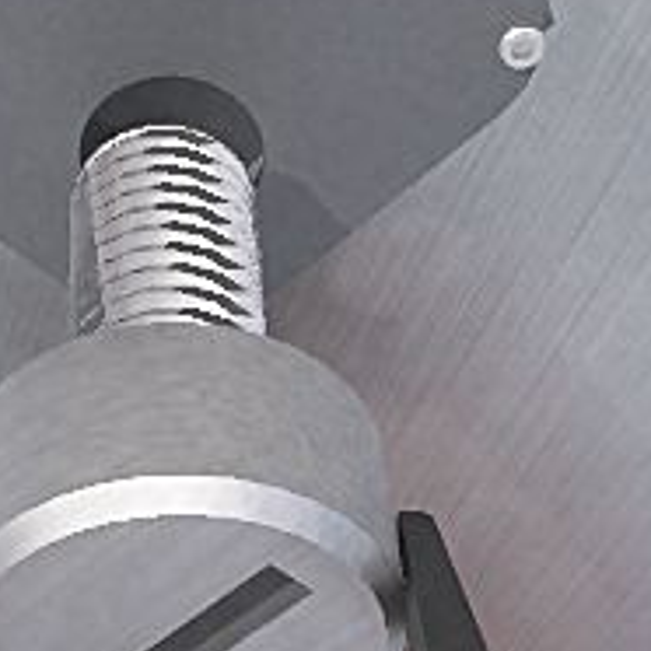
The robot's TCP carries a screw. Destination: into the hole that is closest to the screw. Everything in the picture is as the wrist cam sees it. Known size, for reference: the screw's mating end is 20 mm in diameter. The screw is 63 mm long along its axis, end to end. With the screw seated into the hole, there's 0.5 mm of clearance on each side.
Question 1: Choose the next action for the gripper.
Move the screw 0.8 mm right and 0.8 mm farther from the camera. Then slide it straight in.
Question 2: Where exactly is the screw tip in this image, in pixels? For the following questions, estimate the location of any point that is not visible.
[163, 196]
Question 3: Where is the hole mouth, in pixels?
[172, 156]
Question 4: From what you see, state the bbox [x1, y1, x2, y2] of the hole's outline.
[79, 76, 263, 231]
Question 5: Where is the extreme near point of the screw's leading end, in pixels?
[164, 125]
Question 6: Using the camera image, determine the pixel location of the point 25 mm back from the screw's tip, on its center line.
[168, 348]
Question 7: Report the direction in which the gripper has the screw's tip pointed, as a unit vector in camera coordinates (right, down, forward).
[-0.05, -0.71, 0.70]
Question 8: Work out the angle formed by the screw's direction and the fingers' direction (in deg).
14.0
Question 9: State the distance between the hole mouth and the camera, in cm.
18.1 cm
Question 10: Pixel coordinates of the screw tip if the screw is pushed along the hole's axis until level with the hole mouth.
[164, 150]
